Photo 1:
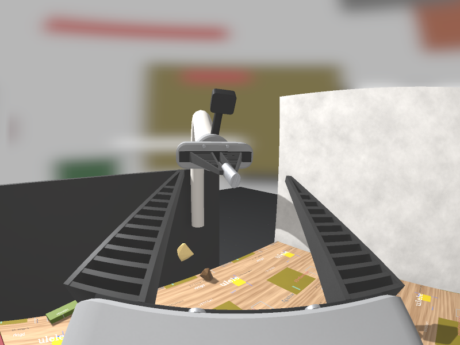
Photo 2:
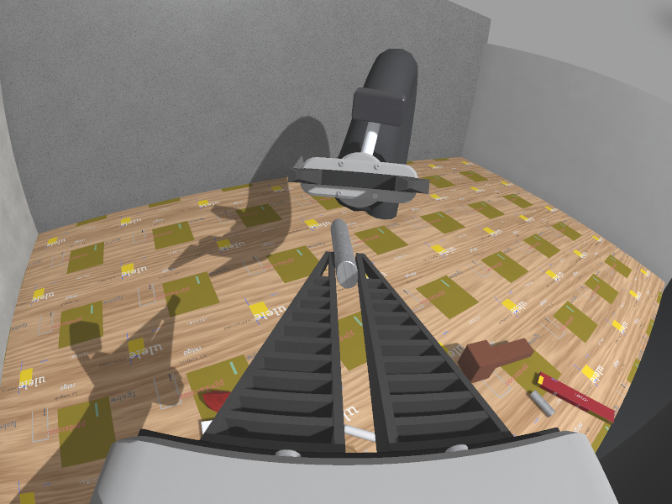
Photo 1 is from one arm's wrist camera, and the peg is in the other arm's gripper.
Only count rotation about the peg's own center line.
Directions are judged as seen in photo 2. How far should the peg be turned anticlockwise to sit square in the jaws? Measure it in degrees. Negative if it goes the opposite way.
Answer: -14
